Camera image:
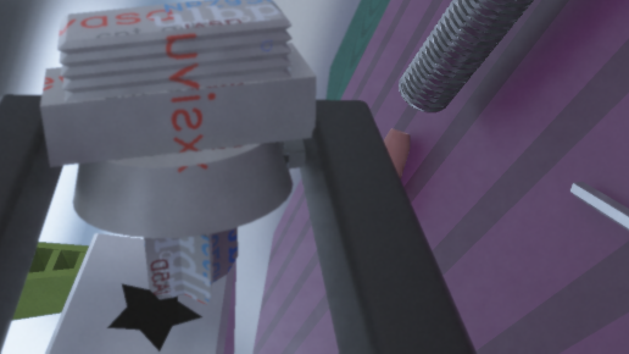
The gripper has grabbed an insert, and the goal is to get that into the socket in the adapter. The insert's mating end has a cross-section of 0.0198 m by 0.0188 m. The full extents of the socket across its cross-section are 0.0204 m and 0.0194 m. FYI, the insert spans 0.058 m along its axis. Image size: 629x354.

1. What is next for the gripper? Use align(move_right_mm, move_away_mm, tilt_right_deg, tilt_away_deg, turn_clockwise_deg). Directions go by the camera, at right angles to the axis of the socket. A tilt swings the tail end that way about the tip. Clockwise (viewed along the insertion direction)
align(-7.6, 1.1, 2, -1, 17)
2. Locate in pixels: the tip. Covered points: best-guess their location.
[189, 279]
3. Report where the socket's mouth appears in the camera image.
[153, 310]
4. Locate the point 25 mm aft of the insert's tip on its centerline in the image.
[181, 177]
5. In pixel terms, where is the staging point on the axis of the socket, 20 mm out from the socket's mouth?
[150, 236]
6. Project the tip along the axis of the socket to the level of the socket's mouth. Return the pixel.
[189, 313]
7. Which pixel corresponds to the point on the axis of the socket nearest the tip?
[152, 275]
